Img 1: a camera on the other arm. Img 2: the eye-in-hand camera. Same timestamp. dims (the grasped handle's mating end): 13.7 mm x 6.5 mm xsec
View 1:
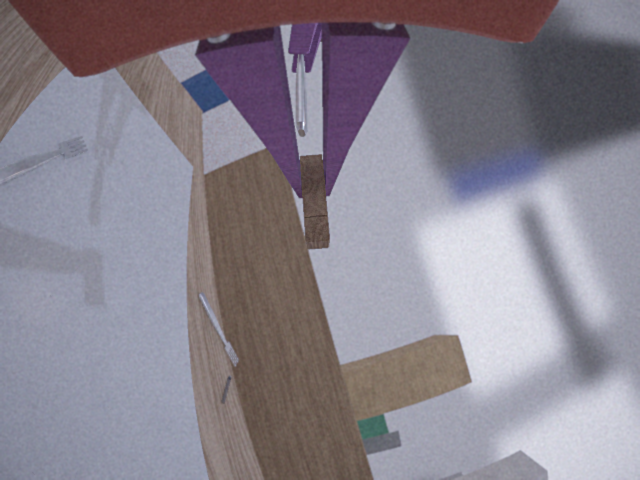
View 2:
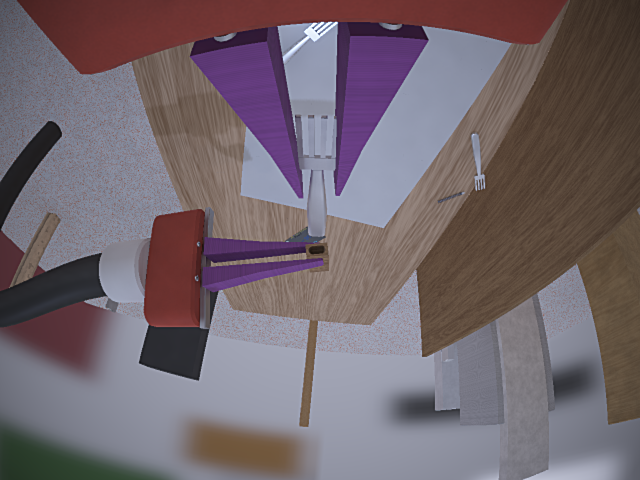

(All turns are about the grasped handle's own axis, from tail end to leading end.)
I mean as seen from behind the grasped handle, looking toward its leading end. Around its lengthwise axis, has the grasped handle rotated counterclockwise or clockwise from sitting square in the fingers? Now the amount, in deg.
6 degrees clockwise
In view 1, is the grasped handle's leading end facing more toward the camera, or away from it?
Toward
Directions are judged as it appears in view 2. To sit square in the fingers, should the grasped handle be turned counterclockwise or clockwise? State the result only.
Counterclockwise
